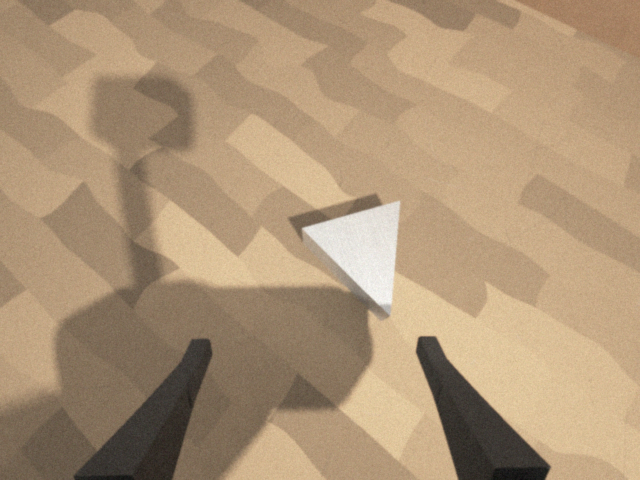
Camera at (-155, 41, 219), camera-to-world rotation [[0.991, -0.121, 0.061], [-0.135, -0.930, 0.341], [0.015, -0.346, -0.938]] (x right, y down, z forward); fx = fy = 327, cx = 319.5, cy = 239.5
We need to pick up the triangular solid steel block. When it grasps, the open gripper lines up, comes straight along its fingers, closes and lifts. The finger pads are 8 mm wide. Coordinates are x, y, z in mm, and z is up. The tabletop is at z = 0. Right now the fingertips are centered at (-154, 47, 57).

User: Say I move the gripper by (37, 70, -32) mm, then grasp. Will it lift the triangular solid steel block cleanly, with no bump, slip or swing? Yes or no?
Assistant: Yes

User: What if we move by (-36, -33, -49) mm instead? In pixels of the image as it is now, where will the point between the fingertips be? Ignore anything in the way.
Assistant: (260, 417)

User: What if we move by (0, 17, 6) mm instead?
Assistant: (309, 308)

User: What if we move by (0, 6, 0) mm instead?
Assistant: (312, 333)
